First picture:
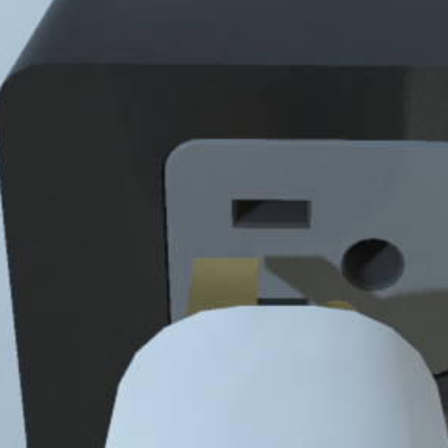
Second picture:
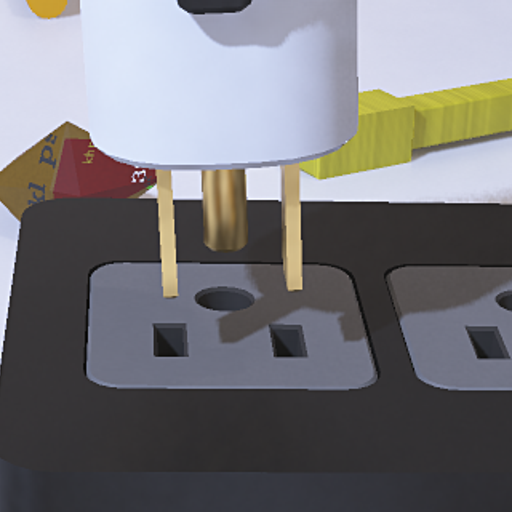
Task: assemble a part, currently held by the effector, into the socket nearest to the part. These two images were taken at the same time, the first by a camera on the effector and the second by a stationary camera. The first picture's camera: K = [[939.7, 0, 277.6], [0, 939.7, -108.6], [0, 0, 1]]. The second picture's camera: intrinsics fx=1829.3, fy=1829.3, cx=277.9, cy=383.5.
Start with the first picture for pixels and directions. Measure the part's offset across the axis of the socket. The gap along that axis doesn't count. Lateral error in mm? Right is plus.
-4 mm
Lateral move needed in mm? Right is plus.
4 mm
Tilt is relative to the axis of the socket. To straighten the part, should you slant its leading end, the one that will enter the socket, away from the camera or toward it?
toward
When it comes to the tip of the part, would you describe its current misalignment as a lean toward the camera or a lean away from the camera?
Away
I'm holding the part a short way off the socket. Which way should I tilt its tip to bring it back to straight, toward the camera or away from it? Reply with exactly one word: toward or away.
toward
